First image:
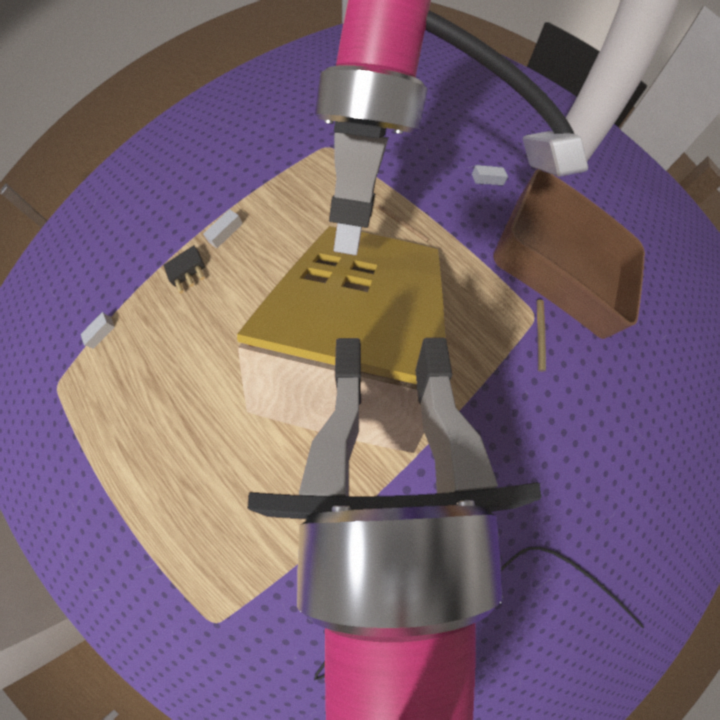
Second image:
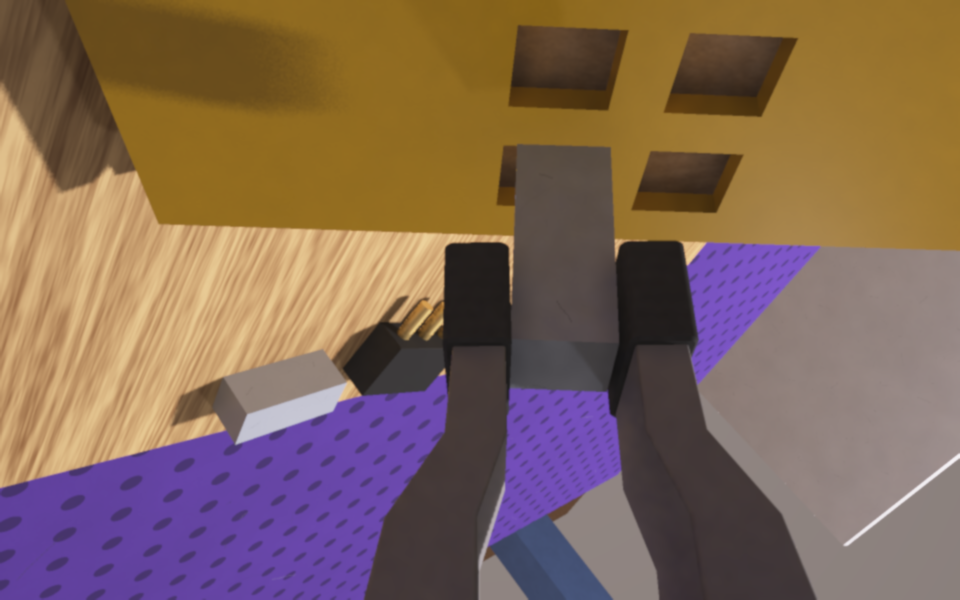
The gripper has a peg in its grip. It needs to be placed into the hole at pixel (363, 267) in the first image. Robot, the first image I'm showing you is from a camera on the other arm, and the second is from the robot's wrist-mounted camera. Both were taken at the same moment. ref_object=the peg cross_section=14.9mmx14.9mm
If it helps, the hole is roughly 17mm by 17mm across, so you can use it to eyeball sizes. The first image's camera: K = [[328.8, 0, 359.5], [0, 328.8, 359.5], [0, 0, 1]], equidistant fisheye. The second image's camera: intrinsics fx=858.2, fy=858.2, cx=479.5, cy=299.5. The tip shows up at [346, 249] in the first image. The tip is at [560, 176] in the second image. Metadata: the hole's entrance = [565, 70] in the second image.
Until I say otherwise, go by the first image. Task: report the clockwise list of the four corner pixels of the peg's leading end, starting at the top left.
[337, 244], [358, 248], [356, 254], [333, 251]
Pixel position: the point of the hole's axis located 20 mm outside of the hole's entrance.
[368, 240]
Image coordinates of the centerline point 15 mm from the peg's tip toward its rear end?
[349, 228]
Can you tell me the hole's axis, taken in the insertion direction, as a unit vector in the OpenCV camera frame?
[-0.15, 0.75, 0.65]
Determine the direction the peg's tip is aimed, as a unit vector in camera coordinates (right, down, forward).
[-0.16, 0.78, 0.61]
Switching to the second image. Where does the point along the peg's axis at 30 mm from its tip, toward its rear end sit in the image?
[560, 330]
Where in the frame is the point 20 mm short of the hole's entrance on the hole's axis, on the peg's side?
[573, 164]
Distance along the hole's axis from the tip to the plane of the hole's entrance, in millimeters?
10.6 mm
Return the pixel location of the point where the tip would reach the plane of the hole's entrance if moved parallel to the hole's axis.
[557, 129]
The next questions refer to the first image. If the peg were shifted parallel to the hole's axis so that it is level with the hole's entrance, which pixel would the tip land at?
[344, 263]
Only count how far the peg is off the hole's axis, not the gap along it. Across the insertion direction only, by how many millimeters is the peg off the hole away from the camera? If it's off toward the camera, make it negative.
+1.2 mm
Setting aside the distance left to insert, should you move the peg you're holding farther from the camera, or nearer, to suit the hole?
Nearer
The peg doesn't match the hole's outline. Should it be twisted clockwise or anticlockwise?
clockwise
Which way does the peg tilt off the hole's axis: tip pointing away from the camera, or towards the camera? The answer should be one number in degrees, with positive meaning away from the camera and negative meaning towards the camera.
-3.1
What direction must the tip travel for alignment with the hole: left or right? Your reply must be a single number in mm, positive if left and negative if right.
-13.4
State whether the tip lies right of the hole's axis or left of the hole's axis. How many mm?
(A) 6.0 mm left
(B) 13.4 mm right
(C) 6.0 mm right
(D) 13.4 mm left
D
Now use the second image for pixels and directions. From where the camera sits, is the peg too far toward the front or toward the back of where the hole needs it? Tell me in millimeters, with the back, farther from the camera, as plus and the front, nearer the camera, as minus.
+13.3 mm
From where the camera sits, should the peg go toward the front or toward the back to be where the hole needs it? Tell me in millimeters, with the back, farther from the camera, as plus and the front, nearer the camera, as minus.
-13.3 mm
